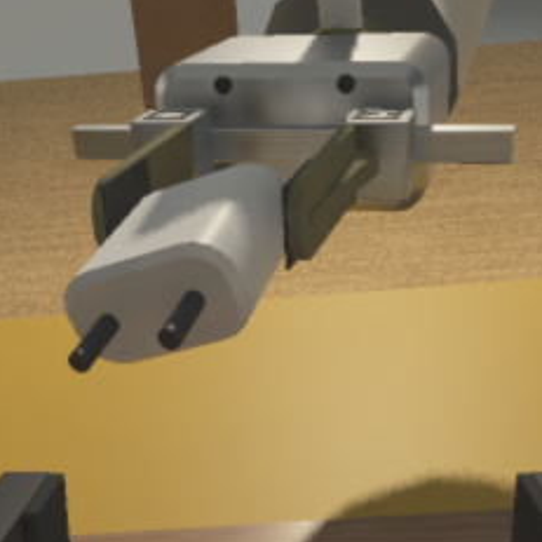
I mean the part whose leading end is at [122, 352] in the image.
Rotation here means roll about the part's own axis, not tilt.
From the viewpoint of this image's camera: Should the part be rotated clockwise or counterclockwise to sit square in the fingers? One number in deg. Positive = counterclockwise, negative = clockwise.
-18

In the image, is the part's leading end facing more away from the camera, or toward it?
Toward
